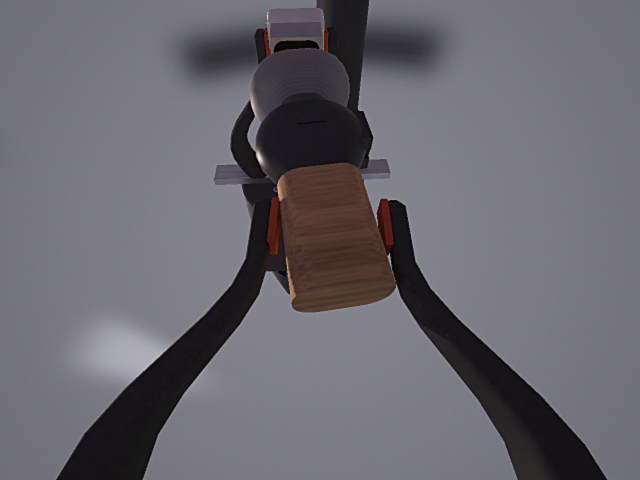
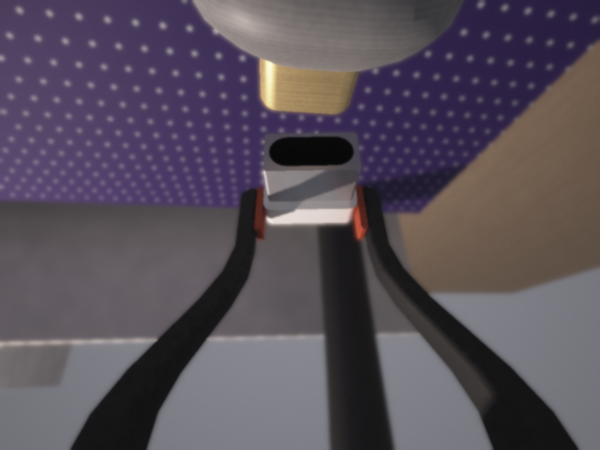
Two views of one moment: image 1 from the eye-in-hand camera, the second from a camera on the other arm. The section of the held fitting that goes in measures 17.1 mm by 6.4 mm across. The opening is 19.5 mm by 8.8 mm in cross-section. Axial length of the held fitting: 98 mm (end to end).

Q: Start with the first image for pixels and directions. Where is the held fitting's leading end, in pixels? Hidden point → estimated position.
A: (293, 64)

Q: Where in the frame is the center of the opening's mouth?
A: (296, 51)

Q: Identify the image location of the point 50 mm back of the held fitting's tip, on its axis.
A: (312, 151)

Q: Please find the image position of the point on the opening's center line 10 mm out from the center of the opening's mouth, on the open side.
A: (297, 64)

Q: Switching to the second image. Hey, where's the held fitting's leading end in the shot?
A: (305, 101)

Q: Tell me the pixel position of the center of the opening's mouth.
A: (311, 150)

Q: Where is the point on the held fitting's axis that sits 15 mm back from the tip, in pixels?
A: (316, 15)

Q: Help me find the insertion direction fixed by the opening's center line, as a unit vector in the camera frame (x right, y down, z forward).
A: [0.02, 0.46, 0.89]

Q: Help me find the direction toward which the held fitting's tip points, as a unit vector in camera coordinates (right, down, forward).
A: [-0.08, 0.46, 0.88]

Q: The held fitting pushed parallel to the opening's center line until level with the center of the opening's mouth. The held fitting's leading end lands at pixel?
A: (304, 146)

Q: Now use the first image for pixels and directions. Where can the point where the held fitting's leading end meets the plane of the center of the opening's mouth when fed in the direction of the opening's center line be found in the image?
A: (293, 48)

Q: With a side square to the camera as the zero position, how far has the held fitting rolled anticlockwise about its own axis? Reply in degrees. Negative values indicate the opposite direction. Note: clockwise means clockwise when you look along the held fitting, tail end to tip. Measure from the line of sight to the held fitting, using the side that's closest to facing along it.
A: -9

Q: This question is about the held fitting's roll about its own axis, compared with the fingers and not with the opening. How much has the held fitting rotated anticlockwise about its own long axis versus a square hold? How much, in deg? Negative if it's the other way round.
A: 0

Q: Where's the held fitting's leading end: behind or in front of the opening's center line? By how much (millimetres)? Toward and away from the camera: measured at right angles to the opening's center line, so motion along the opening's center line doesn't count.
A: in front, 1 mm

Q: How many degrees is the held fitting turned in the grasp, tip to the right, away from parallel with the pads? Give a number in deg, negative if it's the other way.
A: -10

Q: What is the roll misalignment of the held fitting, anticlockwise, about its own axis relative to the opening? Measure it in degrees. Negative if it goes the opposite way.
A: 0

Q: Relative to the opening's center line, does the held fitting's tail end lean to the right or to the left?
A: right

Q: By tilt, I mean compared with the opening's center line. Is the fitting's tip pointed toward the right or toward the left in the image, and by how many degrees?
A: Toward the left, 6°

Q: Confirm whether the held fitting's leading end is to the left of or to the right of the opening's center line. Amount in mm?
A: left, 2 mm

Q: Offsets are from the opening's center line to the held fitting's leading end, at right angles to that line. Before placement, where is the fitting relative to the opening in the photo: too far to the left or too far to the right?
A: It's too far to the left.

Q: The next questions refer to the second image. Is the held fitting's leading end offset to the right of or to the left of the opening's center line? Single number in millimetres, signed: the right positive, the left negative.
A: -2
